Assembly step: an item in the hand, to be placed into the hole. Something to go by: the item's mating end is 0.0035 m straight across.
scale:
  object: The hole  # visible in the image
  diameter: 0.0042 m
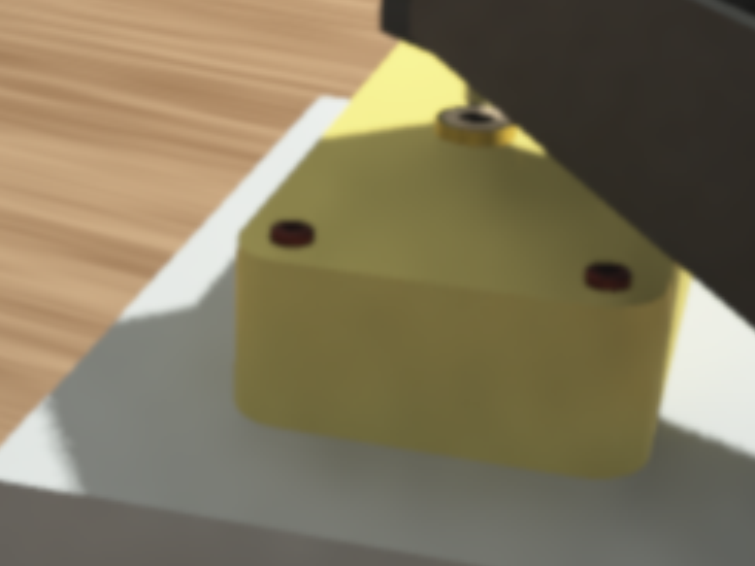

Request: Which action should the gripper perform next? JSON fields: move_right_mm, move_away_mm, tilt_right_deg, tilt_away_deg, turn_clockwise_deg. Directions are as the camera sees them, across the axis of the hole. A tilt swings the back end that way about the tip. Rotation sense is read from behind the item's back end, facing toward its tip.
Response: {"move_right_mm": 0.0, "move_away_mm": 0.1, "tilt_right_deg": 0, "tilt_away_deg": 0, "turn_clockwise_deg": 0}
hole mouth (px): (476, 117)
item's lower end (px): (477, 104)
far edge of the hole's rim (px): (476, 112)
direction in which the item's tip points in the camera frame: [-0.02, 0.92, 0.39]
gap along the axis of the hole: 1.7 mm
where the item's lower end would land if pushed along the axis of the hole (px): (476, 118)
